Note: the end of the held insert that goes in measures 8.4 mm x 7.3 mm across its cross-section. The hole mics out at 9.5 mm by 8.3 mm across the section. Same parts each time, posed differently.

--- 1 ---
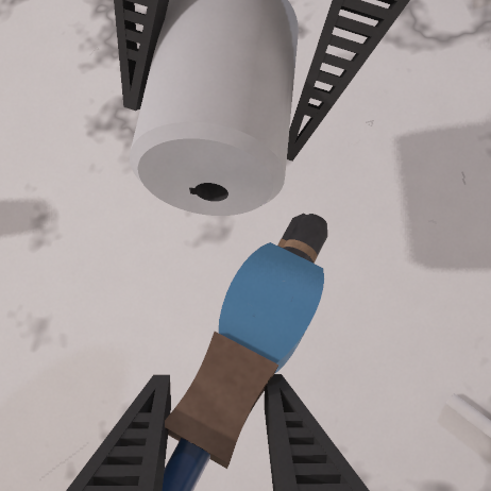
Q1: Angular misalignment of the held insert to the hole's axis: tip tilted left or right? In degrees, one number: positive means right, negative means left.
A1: 21
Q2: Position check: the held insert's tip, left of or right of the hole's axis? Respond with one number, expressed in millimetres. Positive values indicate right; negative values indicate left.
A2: 25
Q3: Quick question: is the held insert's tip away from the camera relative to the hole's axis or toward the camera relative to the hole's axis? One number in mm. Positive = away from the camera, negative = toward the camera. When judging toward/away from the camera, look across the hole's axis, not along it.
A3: -9
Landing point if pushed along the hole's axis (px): x=319, y=182

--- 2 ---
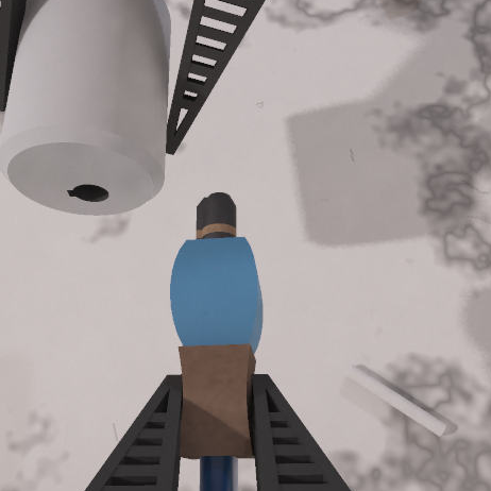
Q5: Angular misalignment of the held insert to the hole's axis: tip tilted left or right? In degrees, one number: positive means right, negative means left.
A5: 0
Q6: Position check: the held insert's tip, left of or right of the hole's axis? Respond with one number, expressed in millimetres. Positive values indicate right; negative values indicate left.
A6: 29
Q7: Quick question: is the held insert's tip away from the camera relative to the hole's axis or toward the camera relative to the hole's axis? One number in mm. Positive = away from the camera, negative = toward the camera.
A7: -12
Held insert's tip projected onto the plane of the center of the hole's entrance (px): x=219, y=175

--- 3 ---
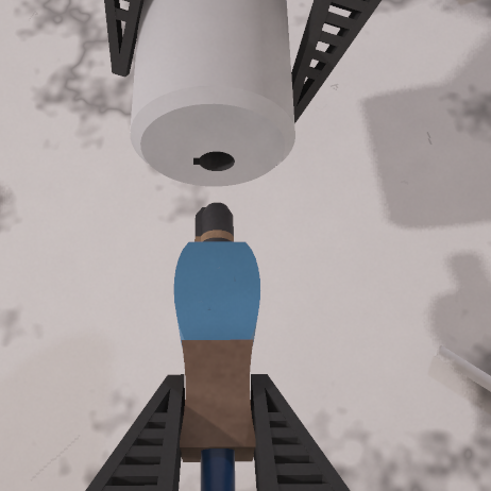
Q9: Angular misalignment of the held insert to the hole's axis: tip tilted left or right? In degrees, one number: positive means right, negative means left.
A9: 0
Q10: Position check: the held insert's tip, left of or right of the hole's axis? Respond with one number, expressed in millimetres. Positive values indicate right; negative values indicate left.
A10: 0
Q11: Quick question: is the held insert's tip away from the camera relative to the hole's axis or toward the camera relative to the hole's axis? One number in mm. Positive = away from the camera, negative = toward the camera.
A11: 2
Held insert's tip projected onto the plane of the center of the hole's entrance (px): x=217, y=166

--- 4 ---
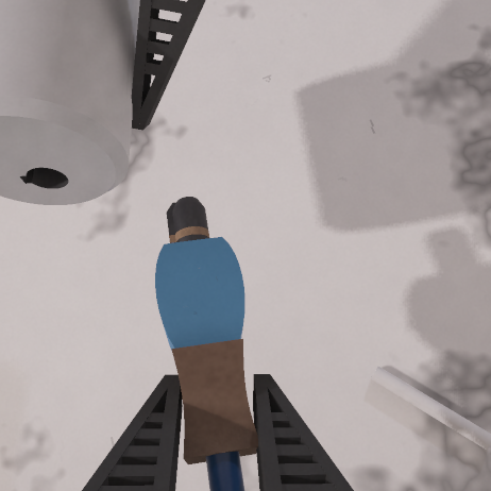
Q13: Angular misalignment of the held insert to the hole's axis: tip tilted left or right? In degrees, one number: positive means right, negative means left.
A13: -8
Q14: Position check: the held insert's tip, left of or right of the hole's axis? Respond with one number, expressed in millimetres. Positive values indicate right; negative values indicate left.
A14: 29
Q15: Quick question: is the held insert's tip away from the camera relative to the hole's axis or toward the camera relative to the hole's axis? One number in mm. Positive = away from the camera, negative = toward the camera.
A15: 3
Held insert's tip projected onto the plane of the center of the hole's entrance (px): x=187, y=199

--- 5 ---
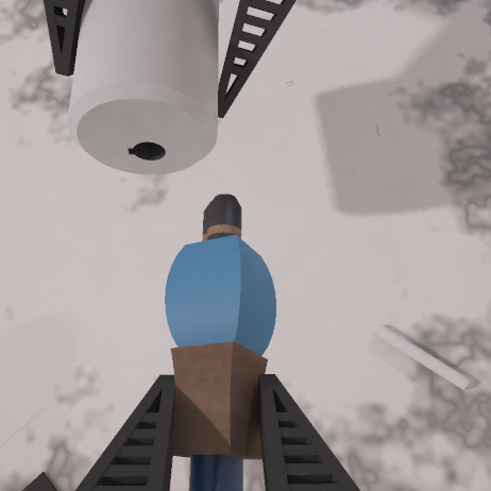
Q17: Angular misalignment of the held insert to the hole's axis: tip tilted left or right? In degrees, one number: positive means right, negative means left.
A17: 1
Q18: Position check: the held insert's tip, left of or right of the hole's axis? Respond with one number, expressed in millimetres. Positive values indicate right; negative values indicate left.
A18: 18
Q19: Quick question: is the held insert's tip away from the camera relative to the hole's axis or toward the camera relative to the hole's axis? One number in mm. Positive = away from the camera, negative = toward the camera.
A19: -14
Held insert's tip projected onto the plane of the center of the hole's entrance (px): x=225, y=120

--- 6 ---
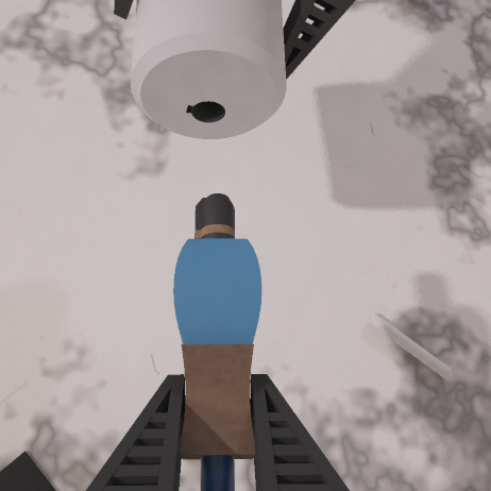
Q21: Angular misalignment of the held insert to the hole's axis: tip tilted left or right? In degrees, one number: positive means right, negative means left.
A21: 0
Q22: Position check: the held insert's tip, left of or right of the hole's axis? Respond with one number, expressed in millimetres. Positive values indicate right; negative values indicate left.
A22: 2
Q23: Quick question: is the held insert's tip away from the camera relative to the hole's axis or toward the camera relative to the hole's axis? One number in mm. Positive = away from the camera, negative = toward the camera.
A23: -4
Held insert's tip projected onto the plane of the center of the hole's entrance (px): x=217, y=101

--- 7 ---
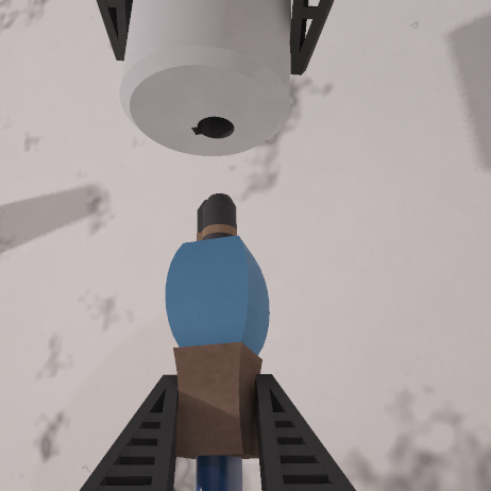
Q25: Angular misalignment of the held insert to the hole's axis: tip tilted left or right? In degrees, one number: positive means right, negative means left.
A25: -3
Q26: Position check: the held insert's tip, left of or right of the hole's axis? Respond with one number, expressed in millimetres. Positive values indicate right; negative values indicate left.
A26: 2
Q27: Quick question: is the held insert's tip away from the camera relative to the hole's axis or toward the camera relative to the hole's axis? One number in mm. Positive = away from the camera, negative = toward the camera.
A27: 4
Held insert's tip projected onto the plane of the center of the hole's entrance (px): x=223, y=138

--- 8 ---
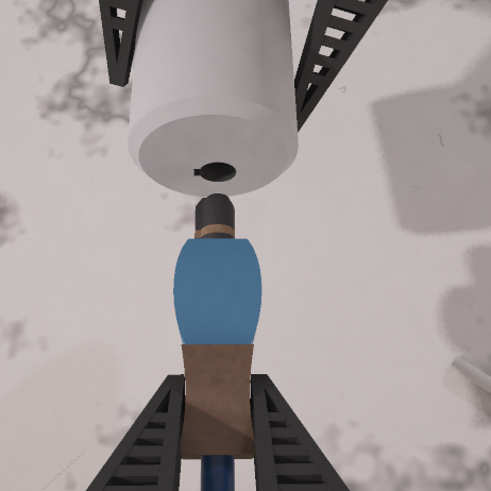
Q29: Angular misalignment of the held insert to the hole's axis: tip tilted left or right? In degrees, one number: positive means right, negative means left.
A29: 0
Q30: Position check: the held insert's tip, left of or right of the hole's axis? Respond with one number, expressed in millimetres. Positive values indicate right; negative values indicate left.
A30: 0
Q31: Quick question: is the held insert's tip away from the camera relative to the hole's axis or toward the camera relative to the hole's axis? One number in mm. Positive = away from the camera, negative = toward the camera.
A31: 0
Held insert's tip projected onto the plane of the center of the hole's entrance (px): x=217, y=172
